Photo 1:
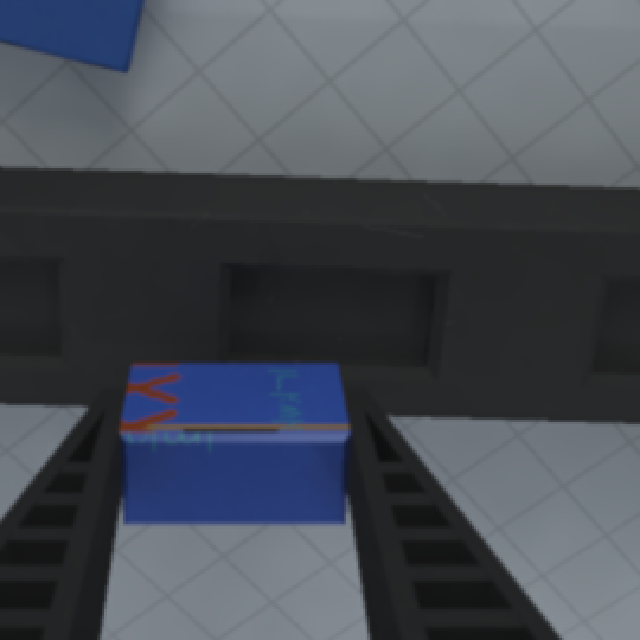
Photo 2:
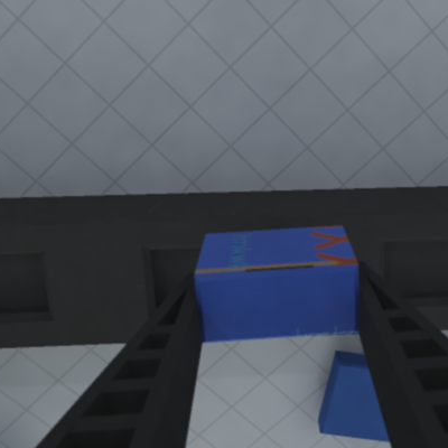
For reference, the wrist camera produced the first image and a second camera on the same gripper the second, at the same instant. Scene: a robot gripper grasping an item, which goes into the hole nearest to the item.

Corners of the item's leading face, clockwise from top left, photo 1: (139, 366), (330, 366), (327, 439), (142, 439)
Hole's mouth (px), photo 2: (216, 280)
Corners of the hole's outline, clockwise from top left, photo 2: (148, 252), (280, 248), (281, 306), (154, 311)
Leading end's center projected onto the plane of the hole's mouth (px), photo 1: (234, 375)
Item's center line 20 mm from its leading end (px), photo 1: (234, 482)
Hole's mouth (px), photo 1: (331, 324)
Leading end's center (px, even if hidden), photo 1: (234, 403)
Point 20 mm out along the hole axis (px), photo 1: (344, 391)

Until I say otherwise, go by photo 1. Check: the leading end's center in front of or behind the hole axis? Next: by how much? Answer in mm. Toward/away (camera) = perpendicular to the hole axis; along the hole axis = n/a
Behind, 7.1 mm
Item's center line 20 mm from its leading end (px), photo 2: (279, 306)
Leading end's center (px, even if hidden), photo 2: (276, 257)
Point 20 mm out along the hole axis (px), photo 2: (207, 327)

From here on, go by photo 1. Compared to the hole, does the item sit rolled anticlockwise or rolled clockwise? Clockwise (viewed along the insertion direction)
Anticlockwise

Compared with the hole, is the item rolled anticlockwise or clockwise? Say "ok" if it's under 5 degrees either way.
ok
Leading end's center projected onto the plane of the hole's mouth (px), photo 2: (275, 242)
